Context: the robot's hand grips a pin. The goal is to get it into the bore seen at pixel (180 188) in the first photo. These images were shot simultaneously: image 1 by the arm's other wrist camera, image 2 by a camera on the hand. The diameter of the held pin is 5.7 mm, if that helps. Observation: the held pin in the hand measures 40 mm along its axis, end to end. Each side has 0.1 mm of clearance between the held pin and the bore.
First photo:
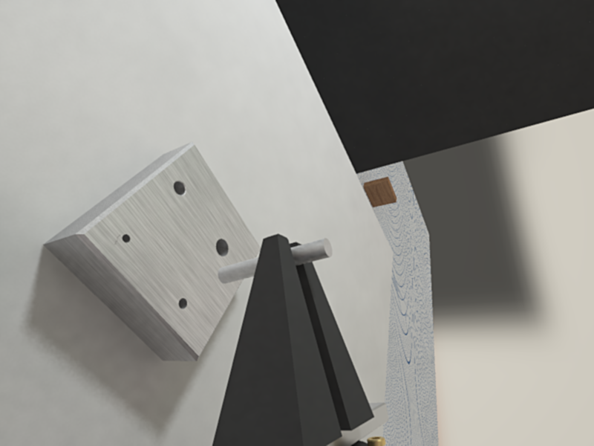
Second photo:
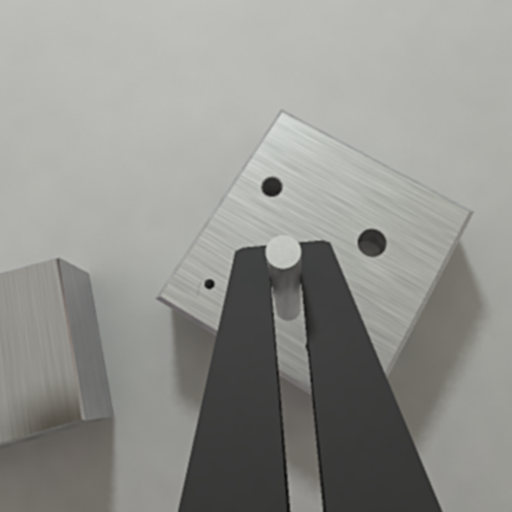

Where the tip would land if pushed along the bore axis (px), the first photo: (173, 282)
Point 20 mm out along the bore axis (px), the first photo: (215, 175)
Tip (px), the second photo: (288, 308)
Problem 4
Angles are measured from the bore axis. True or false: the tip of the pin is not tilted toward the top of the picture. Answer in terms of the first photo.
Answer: True
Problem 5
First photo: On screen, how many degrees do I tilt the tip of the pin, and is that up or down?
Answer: 5°, up
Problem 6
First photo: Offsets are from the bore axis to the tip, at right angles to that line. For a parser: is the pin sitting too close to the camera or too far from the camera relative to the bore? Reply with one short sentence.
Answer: It is too close to the camera.
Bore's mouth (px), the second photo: (271, 186)
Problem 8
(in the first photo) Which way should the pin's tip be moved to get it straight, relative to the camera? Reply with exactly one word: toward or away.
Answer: away
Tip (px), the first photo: (223, 275)
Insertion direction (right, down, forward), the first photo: [-0.85, 0.19, 0.48]
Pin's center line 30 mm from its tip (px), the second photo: (284, 269)
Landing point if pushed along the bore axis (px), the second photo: (290, 321)
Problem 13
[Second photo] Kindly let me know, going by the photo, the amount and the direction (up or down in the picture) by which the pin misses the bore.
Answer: Down, 38.6 mm
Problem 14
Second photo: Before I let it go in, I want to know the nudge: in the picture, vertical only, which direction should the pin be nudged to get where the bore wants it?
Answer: Up
